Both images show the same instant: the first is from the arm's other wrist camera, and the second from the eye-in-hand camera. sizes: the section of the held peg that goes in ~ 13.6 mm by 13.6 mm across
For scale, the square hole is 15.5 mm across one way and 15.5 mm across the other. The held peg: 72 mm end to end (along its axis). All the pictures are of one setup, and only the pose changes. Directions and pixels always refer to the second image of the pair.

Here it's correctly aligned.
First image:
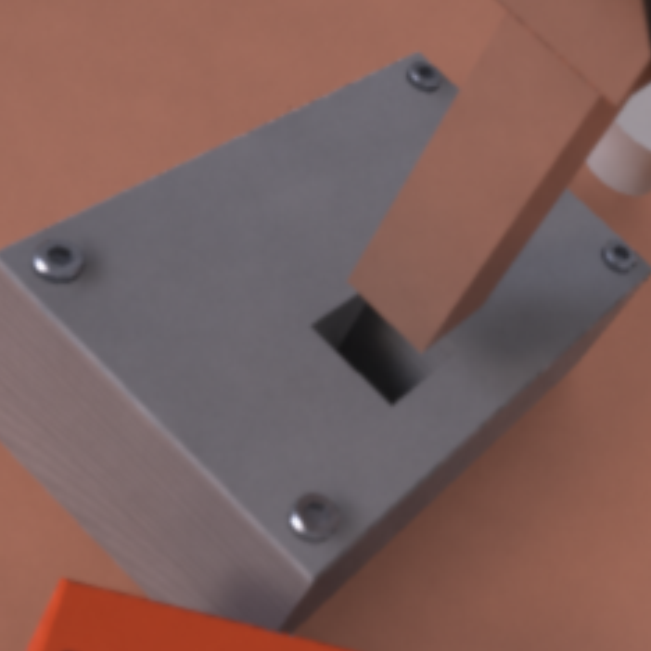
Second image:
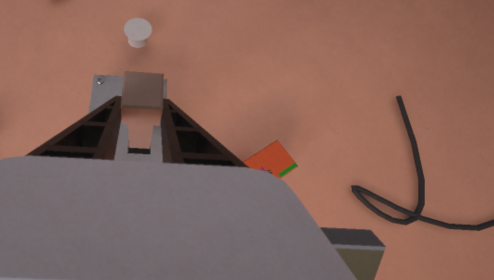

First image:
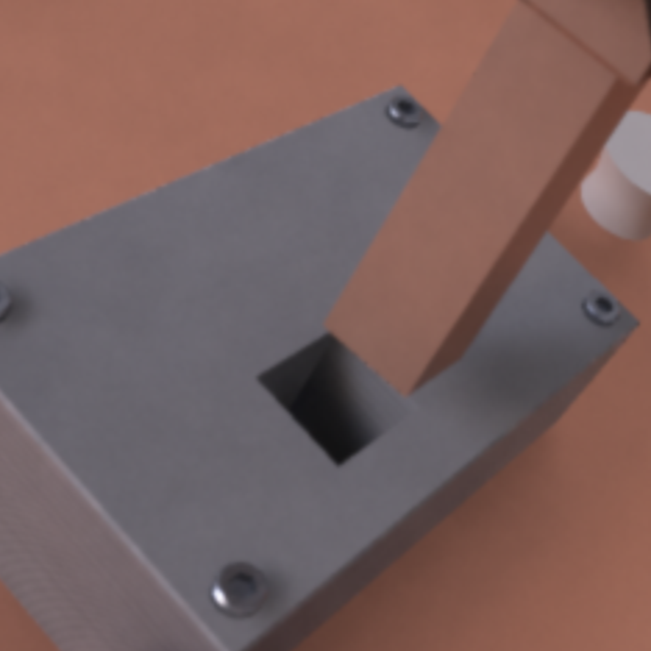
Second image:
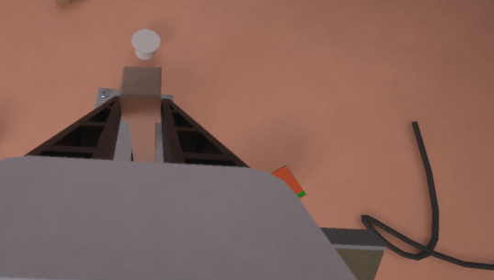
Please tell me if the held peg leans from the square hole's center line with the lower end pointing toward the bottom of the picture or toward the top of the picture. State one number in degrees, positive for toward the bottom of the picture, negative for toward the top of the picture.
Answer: 12

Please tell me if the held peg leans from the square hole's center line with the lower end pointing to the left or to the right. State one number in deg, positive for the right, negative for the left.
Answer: 4

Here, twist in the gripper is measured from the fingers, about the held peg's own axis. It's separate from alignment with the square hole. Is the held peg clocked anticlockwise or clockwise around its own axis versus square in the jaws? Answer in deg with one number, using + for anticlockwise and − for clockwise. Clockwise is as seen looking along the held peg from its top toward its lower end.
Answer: 0

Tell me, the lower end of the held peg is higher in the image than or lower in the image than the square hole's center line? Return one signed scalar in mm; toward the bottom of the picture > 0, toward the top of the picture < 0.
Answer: -3

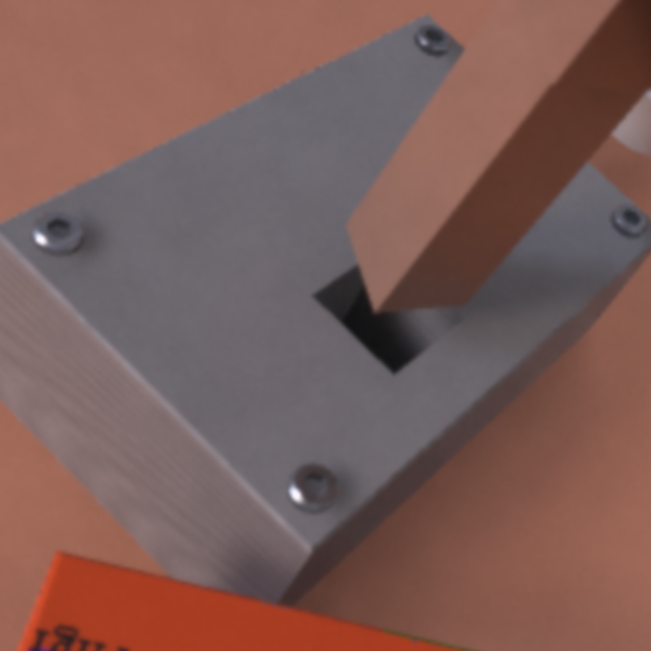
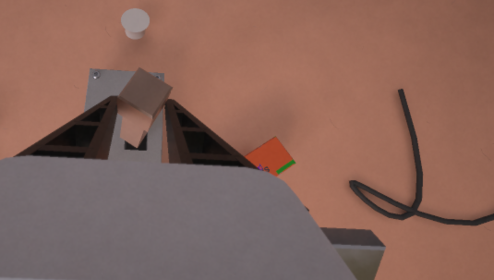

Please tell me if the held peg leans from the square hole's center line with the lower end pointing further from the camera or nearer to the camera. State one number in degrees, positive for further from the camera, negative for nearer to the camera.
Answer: 0

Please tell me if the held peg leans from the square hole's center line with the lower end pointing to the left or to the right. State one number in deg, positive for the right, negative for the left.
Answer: -4

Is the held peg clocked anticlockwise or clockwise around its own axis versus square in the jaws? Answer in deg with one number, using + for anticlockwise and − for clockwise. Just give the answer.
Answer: -29

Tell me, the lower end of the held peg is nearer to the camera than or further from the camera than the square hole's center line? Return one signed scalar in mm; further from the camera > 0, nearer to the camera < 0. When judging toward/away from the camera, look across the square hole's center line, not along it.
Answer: 1

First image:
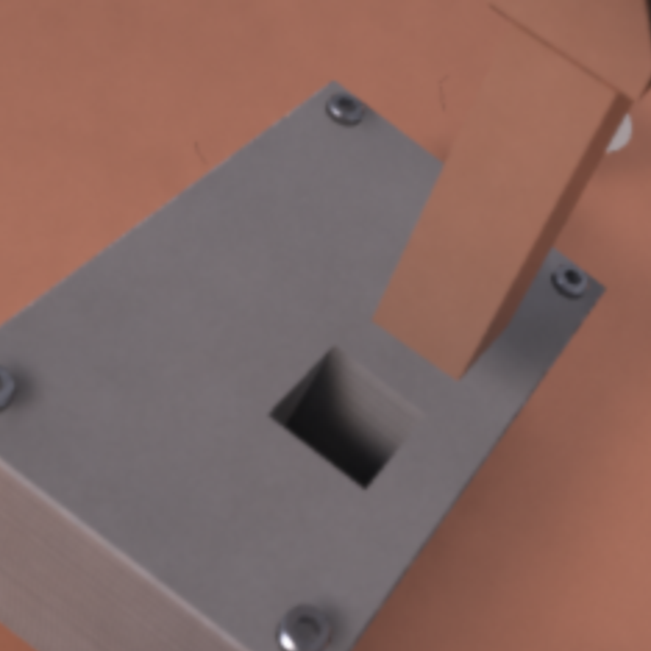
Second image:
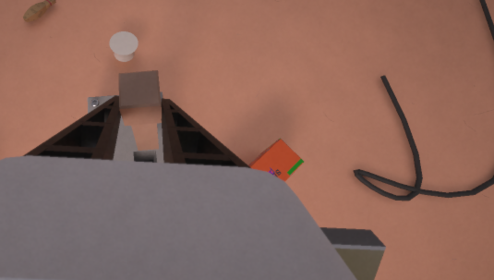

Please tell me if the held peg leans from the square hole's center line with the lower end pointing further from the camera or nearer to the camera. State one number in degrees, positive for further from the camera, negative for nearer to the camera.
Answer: -1

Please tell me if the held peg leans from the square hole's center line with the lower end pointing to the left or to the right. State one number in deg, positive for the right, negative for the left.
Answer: 6

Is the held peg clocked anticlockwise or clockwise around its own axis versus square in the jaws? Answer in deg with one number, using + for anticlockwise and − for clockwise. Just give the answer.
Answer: 6

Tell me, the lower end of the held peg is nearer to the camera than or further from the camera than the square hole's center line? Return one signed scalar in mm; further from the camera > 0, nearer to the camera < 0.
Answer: 12
